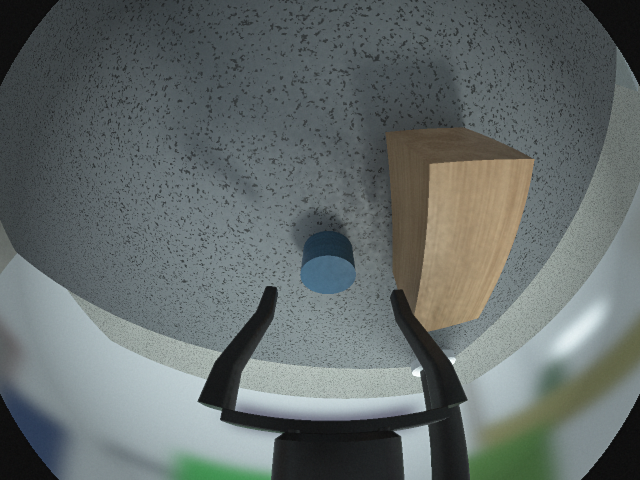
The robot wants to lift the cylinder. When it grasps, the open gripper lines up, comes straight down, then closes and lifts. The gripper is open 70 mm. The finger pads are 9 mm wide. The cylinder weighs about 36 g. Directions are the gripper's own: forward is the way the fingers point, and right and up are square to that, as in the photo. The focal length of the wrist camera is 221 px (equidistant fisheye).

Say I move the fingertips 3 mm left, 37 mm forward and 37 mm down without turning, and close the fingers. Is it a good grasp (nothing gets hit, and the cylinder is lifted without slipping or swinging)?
No

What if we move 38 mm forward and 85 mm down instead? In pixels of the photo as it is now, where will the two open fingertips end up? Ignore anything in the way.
(293, 316) and (362, 317)
